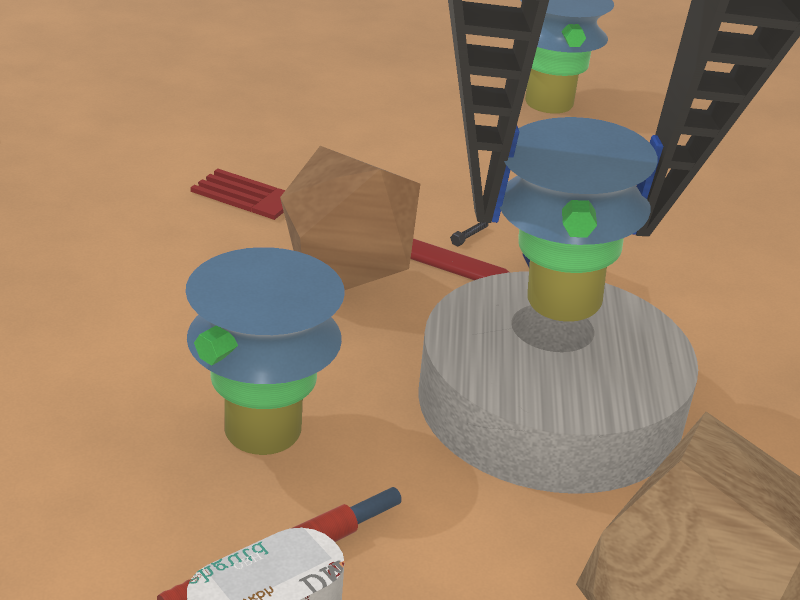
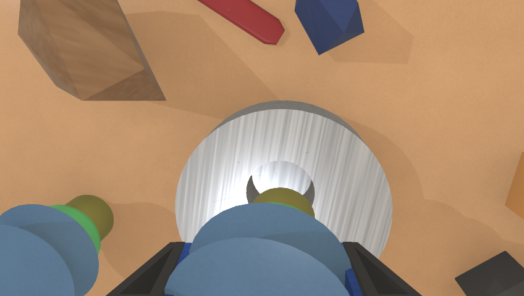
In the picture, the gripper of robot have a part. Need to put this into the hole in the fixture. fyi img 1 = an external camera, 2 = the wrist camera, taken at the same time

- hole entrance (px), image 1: x=552, y=327
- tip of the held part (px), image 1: x=564, y=300
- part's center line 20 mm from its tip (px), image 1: x=570, y=244
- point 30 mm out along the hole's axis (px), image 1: x=567, y=244
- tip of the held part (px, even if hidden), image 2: x=282, y=216
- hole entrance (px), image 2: x=280, y=193
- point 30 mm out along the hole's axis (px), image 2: x=276, y=232
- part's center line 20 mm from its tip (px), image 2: x=274, y=248
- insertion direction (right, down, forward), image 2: [0.08, -0.28, 0.96]
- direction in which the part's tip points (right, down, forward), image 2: [0.16, -0.31, 0.94]
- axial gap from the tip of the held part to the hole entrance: 12.4 mm
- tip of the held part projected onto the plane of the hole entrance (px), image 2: x=283, y=201
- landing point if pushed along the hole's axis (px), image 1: x=558, y=333
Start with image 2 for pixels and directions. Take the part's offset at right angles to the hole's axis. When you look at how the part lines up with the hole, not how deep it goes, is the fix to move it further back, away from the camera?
No
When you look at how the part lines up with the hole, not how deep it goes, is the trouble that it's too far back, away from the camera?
Yes
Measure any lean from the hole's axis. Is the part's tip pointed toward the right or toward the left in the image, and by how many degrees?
Toward the right, 5°
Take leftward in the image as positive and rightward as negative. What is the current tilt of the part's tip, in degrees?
-5°
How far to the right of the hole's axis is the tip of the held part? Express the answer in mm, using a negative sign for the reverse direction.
1.3
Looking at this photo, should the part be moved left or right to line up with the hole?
It should be moved left.
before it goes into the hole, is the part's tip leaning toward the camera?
yes
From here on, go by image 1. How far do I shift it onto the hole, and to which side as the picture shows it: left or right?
2.0 mm to the left
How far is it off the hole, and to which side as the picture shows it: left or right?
2.0 mm to the right
